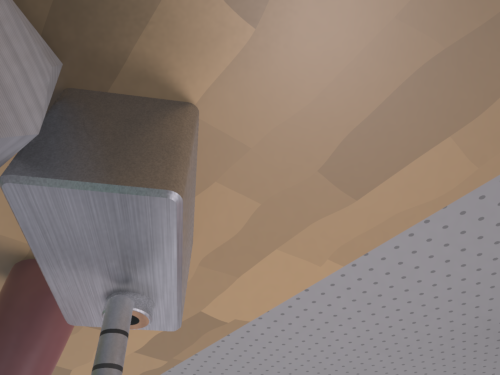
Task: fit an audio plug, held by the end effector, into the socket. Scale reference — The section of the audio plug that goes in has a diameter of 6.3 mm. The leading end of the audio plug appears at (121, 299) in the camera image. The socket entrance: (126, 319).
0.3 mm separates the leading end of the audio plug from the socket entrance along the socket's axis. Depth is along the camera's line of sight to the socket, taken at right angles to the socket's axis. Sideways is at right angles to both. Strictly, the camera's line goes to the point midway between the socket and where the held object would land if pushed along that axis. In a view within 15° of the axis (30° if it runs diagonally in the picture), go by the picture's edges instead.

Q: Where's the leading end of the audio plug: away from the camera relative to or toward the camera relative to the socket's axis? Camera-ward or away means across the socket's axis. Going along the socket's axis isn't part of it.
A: Toward

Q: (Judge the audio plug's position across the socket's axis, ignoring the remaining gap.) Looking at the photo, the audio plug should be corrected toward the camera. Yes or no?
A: No

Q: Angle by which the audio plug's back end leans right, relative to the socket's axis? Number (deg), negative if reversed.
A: +4
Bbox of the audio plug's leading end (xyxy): [112, 294, 130, 303]
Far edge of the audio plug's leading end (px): (120, 303)
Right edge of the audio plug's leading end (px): (130, 299)
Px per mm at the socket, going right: 3.7
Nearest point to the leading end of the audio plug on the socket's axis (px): (126, 320)
